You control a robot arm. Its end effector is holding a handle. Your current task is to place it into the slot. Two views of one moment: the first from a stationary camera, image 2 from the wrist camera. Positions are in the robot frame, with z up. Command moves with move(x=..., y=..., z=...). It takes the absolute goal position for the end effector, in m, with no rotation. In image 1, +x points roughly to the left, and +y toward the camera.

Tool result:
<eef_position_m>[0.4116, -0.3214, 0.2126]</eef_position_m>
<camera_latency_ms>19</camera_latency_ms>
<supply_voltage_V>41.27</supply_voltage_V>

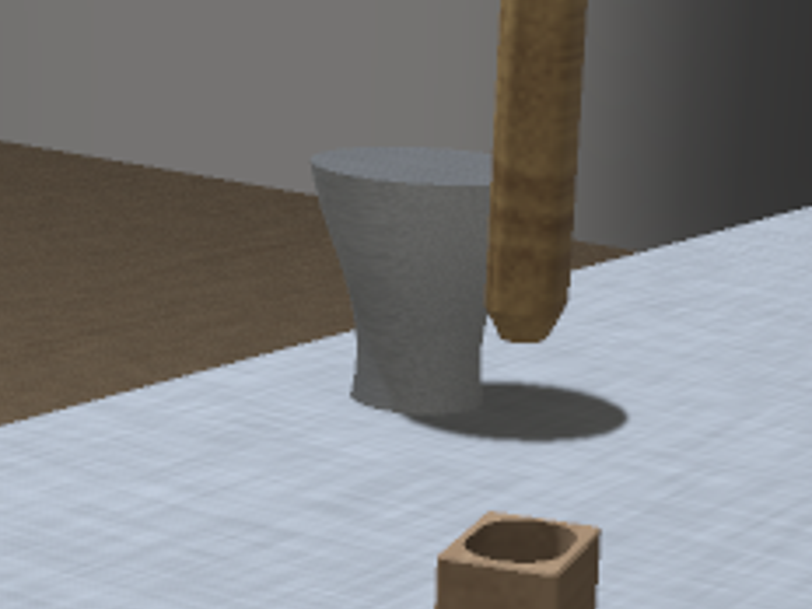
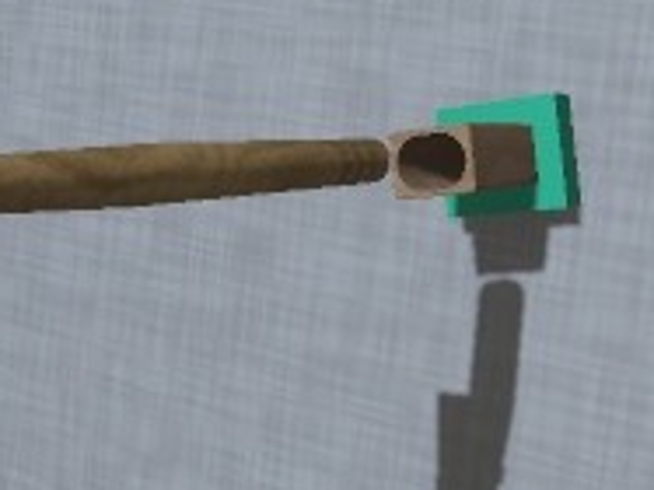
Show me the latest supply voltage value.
41.27 V
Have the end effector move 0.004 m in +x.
move(x=0.4156, y=-0.3214, z=0.2126)
